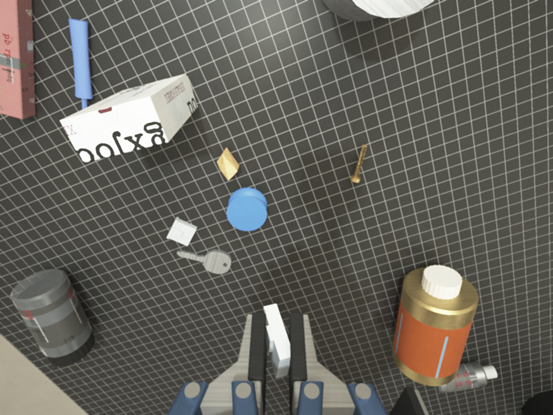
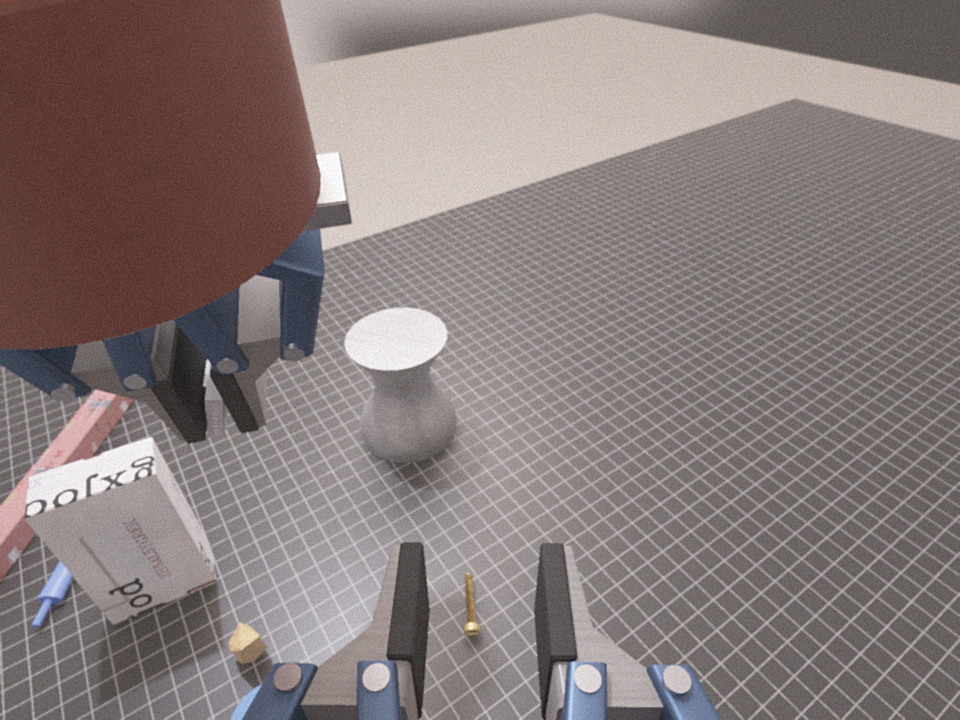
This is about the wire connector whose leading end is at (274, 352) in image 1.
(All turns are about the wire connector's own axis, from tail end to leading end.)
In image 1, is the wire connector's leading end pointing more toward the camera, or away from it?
Away

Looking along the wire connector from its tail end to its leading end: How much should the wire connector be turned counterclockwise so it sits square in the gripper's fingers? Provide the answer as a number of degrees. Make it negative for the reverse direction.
-17.3

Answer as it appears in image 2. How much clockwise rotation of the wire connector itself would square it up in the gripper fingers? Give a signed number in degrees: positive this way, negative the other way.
-17.3

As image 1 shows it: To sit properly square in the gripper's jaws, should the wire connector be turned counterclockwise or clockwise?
Clockwise

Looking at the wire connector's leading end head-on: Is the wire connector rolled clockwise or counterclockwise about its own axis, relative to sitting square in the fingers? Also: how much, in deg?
Clockwise, 17.3 degrees
